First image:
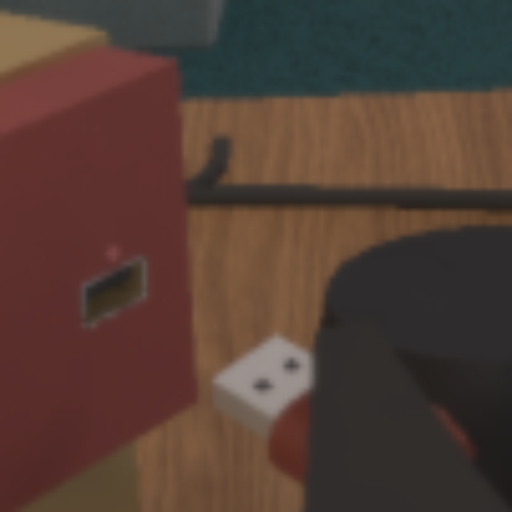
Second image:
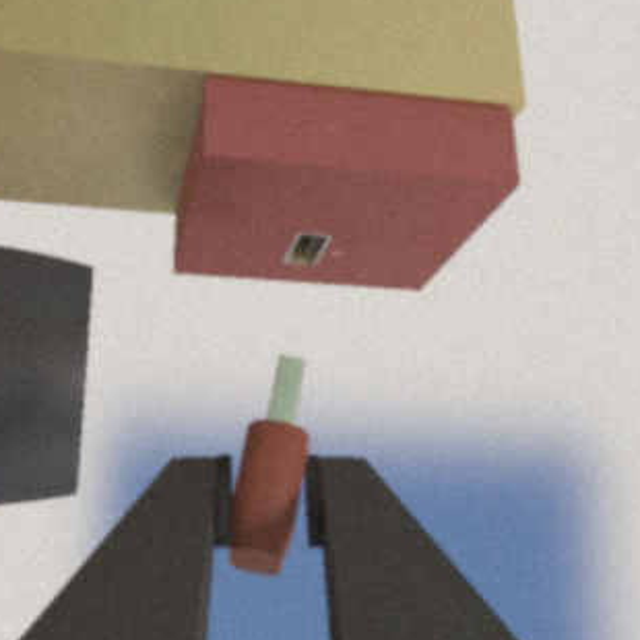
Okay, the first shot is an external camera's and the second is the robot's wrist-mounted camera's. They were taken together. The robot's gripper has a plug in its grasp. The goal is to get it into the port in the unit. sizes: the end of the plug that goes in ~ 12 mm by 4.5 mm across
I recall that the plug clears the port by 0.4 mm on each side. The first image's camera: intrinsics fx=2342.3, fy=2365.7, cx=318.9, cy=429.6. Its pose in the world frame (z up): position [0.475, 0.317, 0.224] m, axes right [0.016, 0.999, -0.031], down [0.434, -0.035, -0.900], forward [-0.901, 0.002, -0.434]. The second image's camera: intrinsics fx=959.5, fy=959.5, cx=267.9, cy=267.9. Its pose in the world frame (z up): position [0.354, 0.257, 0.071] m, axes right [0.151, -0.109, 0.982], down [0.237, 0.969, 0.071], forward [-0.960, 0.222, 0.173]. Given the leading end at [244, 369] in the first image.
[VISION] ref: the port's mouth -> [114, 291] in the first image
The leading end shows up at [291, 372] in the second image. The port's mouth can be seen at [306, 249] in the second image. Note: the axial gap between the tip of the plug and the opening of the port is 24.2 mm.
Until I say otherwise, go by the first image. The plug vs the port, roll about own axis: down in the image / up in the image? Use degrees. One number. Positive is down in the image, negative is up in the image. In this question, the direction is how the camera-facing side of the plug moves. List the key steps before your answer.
Across its leading end, its midline runs from [210, 392] to [276, 347]
Matched to the port, that would run from [211, 385] to [275, 354]
So it's rolled about 11° down in the image
Answer: 11

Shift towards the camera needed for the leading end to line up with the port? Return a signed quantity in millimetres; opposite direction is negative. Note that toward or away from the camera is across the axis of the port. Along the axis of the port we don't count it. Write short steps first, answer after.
The first image: leading end at [244, 369], port at [114, 291]
The second image: leading end at [291, 372], port at [306, 249]
Let g be the gap along the axis, d the offset away from the first image's camera, and s the offset downward in the first image
s ≈ 5.5 mm
In the first image it looks 18.1 mm out along the axis: 0.79 g + 0.61 d - 0.01 s = 18.1
In the second image it looks -2.8 mm across the axis (right is positive): -0.67 d - 0.74 s = -2.8
Solving: g = 24.4 mm, d = -1.9 mm
Answer: -1.9
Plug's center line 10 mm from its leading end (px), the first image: [302, 405]
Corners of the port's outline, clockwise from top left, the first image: [81, 288], [143, 257], [145, 293], [84, 326]
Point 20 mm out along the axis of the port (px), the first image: [236, 322]
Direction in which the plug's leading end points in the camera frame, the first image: [-0.74, -0.45, 0.50]
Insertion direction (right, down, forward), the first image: [-0.82, -0.23, 0.52]
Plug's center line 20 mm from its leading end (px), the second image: [269, 488]
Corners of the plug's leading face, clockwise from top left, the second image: [279, 354], [307, 359], [303, 389], [277, 384]
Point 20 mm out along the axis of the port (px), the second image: [308, 356]
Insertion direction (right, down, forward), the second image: [0.00, -0.92, 0.38]
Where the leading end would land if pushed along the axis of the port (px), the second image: [290, 238]
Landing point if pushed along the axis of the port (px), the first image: [95, 329]

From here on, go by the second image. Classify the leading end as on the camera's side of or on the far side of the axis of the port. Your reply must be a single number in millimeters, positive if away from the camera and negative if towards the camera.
-5.0
